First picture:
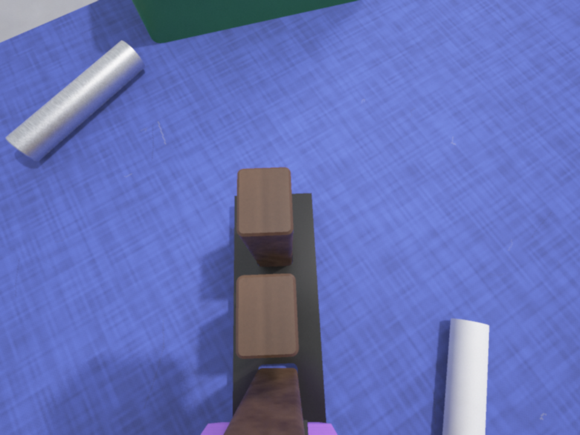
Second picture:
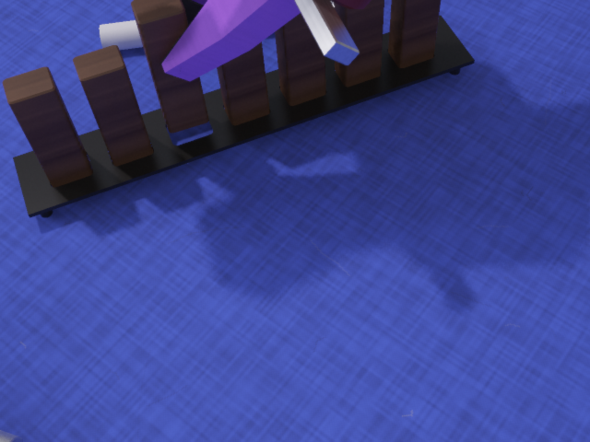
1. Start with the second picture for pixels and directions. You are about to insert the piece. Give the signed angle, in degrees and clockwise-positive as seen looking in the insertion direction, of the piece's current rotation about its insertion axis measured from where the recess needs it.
+2°
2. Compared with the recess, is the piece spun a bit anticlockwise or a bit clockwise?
clockwise
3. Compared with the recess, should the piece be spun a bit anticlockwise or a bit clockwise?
anticlockwise
